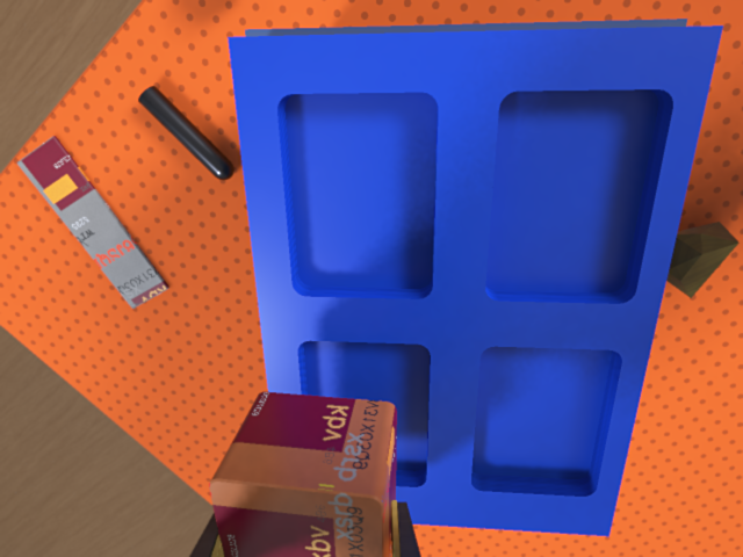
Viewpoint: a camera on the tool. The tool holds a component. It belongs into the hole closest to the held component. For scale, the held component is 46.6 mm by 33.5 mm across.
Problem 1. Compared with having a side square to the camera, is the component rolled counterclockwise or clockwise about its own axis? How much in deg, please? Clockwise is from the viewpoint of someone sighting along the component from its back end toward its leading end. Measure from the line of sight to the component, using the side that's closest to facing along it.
14° counterclockwise
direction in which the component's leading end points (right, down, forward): [0.13, -0.41, 0.90]
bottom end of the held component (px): [330, 469]
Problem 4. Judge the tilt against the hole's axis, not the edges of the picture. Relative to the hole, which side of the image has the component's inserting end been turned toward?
Right
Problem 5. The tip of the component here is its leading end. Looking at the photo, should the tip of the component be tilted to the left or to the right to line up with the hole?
To the left.
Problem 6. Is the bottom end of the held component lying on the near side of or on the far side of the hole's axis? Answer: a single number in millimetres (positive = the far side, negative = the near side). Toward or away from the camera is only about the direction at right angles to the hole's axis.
4.0
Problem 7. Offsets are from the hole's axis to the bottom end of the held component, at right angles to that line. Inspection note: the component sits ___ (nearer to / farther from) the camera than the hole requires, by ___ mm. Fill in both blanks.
Farther from, 4.0 mm
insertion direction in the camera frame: [0.08, -0.36, 0.93]
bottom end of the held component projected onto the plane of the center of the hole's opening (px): [340, 424]
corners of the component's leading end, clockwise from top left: [256, 389], [397, 401], [395, 538], [275, 524]
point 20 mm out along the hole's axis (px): [356, 471]
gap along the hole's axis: 16.9 mm
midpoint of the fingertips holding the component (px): [314, 514]
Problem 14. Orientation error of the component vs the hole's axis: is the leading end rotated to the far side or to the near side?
near side
